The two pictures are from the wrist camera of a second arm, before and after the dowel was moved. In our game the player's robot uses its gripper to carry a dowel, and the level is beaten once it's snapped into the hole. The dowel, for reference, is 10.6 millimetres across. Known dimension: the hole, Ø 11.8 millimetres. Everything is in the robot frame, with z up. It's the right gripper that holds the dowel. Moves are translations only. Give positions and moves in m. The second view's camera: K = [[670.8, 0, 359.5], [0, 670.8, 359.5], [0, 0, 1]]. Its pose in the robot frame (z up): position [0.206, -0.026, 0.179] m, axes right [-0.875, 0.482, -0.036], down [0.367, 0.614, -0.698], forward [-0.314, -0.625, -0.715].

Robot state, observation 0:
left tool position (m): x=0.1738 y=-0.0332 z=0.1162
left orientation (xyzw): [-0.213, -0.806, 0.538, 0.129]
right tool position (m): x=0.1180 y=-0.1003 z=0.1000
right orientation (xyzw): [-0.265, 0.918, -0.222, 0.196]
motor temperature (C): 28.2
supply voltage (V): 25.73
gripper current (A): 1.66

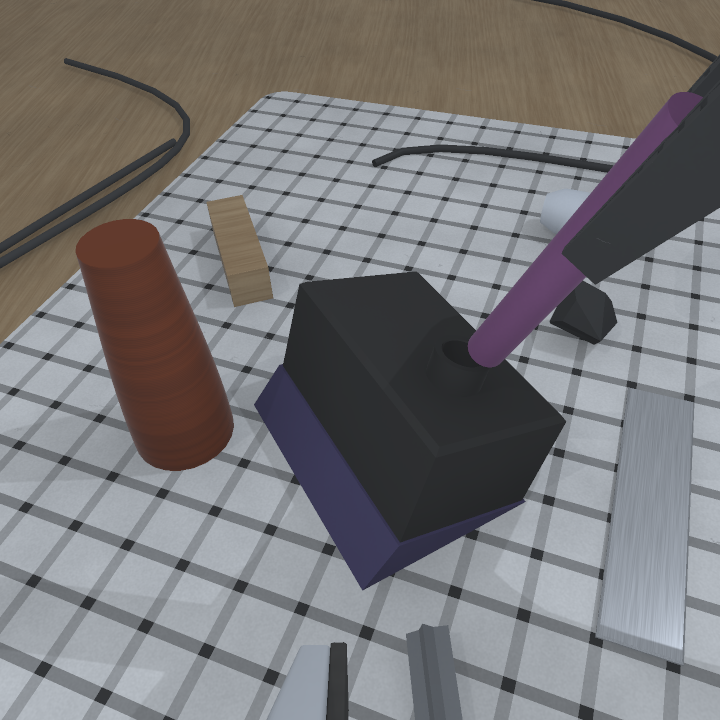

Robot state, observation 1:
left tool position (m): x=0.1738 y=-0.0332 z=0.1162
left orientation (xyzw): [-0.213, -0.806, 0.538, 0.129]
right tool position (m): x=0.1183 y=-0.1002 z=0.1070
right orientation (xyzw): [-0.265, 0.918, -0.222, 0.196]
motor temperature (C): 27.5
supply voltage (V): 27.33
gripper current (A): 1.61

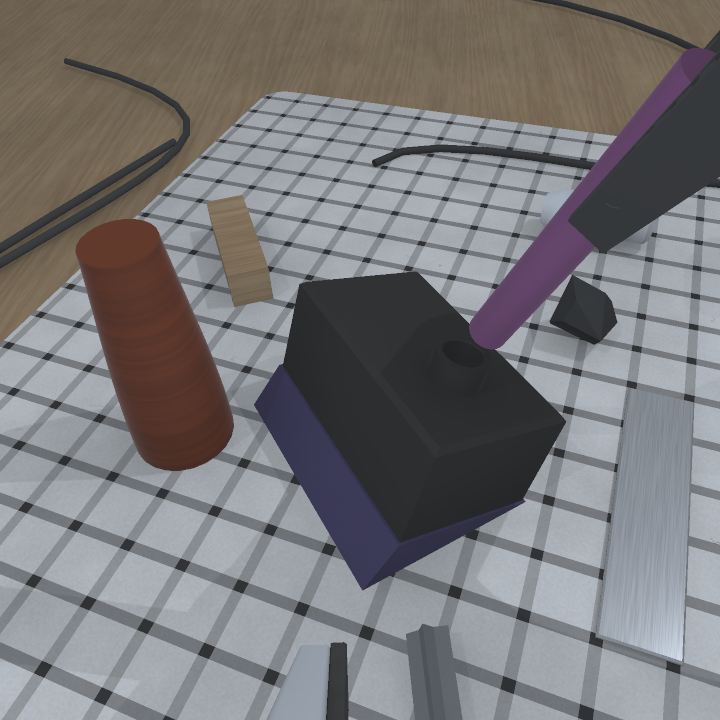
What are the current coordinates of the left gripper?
x=0.1738 y=-0.0332 z=0.1162
